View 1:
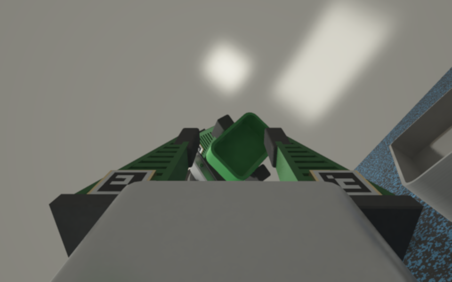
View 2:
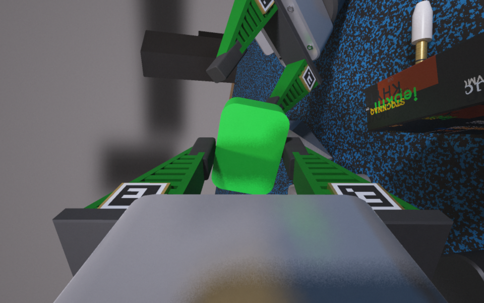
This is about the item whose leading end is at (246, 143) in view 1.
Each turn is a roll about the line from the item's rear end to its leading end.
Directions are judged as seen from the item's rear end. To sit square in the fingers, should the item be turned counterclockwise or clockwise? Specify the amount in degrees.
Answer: Counterclockwise, 11.3°
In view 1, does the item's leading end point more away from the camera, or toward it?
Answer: Toward
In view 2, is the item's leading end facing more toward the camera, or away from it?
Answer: Away
